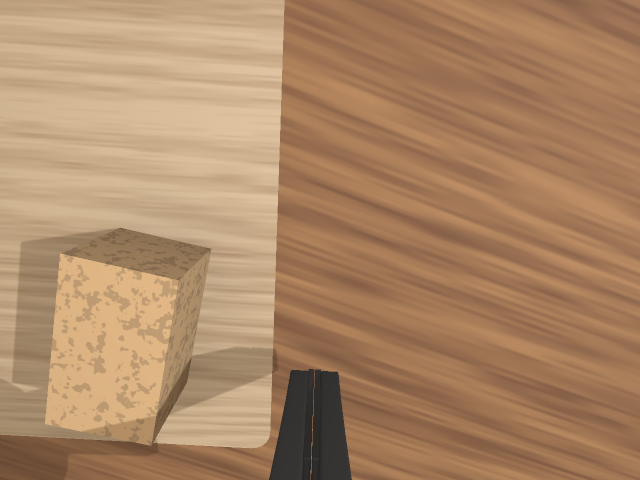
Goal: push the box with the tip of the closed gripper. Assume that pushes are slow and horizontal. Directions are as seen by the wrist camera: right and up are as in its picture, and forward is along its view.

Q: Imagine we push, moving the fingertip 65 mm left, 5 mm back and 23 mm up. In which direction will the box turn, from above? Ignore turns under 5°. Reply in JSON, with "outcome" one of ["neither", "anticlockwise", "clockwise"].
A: {"outcome": "anticlockwise"}
